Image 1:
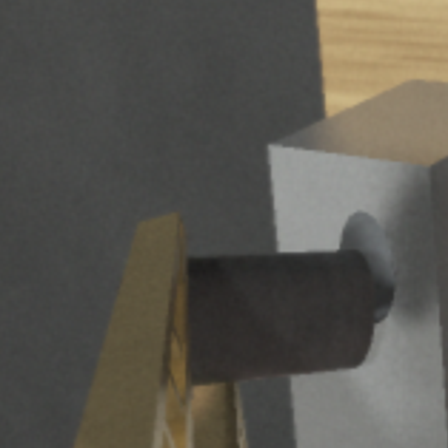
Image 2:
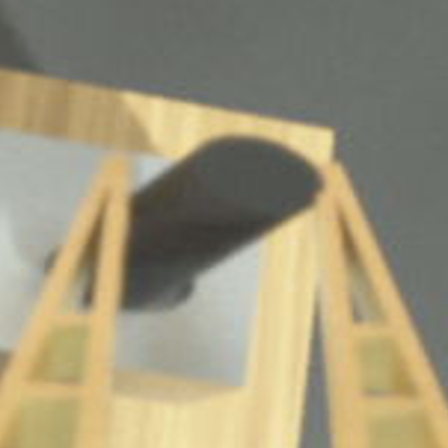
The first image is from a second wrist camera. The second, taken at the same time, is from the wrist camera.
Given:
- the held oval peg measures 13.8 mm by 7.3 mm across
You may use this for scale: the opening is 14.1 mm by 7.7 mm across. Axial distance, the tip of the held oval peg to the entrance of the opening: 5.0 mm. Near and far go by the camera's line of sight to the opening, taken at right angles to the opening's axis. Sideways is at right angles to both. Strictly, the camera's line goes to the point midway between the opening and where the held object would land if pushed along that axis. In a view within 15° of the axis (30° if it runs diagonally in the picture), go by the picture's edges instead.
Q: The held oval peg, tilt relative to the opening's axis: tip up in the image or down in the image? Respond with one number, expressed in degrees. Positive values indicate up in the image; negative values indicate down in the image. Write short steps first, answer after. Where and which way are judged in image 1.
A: Tip at (353, 309)
20 mm back along its center line: (217, 319)
If it were straight, that would be at (247, 376)
The difference has a component of 63.6 px up in the image
At about 9.5 px/mm, that's 63.6 / 9.5 = 6.7 mm
Its back end leans asin(6.7 / 20) = 20° that way, so its tip points down in the image
Final answer: -20
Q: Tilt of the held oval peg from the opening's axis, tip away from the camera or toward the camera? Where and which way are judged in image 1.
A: Toward
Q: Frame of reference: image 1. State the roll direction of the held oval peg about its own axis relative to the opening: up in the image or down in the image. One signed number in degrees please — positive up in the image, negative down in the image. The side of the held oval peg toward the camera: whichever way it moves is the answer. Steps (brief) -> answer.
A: Across its tip, its midline runs from (351, 367) to (355, 250)
Matched to the opening, that would run from (347, 366) to (358, 251)
So it's rolled about 5° up in the image
Final answer: 5
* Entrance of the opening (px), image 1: (366, 268)
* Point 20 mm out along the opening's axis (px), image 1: (264, 330)
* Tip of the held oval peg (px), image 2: (107, 275)
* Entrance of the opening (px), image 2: (129, 275)
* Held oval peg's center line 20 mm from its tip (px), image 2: (201, 213)
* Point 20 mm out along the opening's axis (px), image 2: (166, 248)
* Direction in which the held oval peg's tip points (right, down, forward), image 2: [-0.49, 0.45, 0.75]
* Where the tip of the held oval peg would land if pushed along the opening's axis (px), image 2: (99, 281)
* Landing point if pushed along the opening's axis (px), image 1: (377, 293)
